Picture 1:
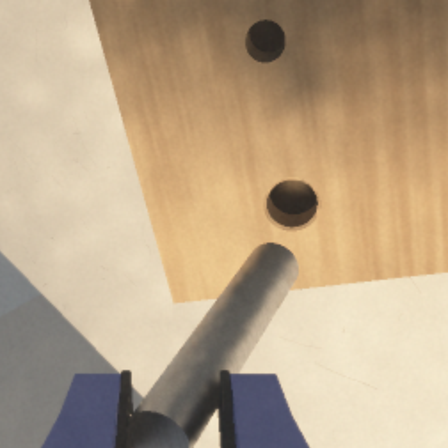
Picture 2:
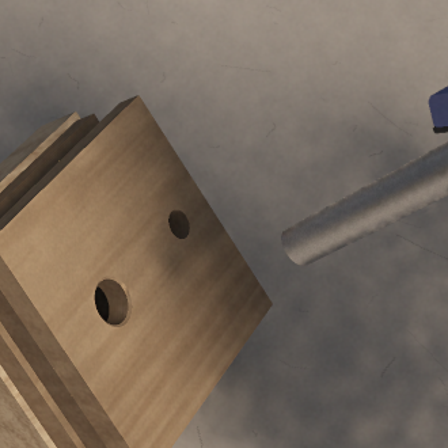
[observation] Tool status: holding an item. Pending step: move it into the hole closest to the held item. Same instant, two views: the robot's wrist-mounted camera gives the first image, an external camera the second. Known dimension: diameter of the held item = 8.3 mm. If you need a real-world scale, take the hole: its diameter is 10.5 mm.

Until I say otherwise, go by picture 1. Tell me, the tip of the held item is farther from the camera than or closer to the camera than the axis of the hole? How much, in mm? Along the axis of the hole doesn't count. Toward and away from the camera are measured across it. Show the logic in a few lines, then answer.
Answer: Picture 1: tip at (273, 267), hole at (291, 205)
Picture 2: tip at (296, 246), hole at (113, 301)
Let g be the gap along the axis, d the offset away from picture 1's camera, and s the offset to the right in picture 1
s ≈ -1.3 mm
In picture 1 it looks 9.7 mm out along the axis: 0.43 g + 0.9 d + 0.01 s = 9.7
In picture 2 it looks 37.6 mm out along the axis: 0.73 g - 0.68 d + 0.11 s = 37.6
Solving: g = 42.7 mm, d = -9.6 mm
Answer: 9.6 mm closer
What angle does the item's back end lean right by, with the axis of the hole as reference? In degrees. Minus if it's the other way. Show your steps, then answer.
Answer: Tip at (273, 267)
30 mm back along its center line: (204, 368)
If it were straight, that would be at (252, 381)
The difference has a component of 49.3 px left
At about 7.68 px/mm, that's 49.3 / 7.68 = 6.4 mm
Its back end leans asin(6.4 / 30) = 12° that way, so its tip points right
Answer: -12
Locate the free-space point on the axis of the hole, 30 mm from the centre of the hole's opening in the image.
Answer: (279, 278)
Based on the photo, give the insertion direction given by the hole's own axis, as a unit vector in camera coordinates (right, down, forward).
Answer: [0.18, -0.63, 0.75]
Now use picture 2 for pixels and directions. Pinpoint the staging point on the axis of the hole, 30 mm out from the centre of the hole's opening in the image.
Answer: (219, 278)
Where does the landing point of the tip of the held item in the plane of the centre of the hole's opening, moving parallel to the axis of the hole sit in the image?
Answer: (137, 283)
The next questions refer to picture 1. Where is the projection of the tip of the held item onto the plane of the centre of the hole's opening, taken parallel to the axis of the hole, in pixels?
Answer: (293, 159)
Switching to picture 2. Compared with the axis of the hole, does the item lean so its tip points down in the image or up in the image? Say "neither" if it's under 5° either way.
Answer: Down
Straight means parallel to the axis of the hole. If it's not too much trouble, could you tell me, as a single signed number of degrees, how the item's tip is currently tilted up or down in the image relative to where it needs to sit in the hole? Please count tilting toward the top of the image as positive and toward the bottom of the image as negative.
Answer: -12°
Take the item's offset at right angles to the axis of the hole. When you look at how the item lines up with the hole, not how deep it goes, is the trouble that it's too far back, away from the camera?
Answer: Yes
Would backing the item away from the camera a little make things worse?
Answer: Yes
